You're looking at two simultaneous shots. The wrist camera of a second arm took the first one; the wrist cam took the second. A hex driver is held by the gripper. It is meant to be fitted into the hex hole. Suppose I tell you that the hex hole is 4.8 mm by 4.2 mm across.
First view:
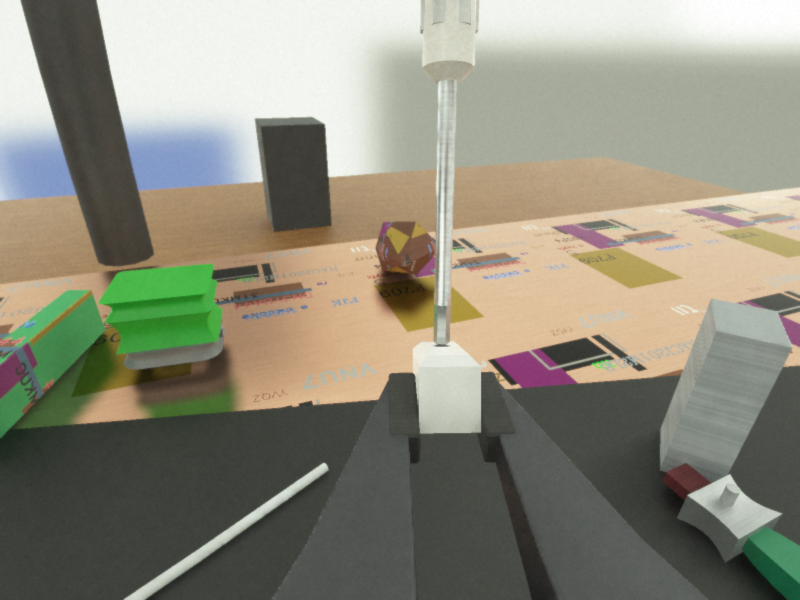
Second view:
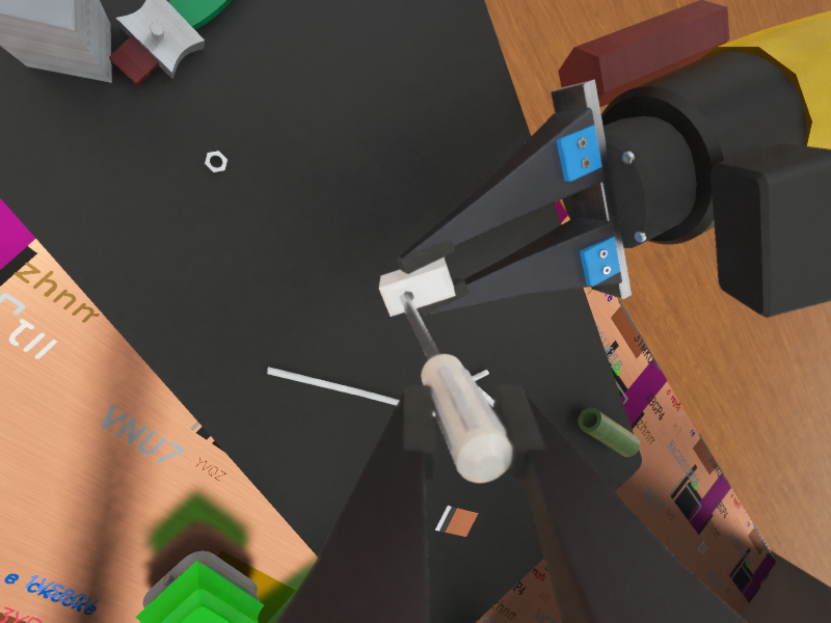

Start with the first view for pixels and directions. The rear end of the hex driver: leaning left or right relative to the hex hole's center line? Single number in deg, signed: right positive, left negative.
1.6
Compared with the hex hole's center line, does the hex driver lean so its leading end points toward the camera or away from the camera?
away
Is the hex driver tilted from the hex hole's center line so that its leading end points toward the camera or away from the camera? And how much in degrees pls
10.6° away
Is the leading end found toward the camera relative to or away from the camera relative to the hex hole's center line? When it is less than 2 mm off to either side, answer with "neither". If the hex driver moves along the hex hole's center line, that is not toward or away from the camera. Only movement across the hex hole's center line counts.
neither
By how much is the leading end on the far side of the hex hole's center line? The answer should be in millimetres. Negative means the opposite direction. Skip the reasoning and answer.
1.6
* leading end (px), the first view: (441, 343)
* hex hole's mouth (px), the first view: (441, 345)
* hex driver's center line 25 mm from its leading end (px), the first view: (443, 242)
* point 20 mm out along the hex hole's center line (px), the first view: (440, 264)
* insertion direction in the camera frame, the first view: [0.01, 1.00, 0.03]
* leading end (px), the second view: (404, 297)
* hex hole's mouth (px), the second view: (408, 296)
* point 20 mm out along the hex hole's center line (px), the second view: (407, 318)
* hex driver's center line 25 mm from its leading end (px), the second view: (415, 321)
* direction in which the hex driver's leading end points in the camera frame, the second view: [-0.18, -0.34, 0.92]
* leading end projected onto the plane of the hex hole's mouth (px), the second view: (404, 297)
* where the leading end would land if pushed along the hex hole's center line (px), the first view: (441, 344)
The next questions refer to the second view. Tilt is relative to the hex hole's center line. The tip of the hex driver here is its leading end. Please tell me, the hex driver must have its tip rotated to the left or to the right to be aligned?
To the right.
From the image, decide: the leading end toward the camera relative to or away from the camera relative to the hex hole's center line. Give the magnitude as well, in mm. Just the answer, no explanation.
0.4 mm away
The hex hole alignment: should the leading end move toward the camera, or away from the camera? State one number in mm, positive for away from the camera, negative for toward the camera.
-0.4
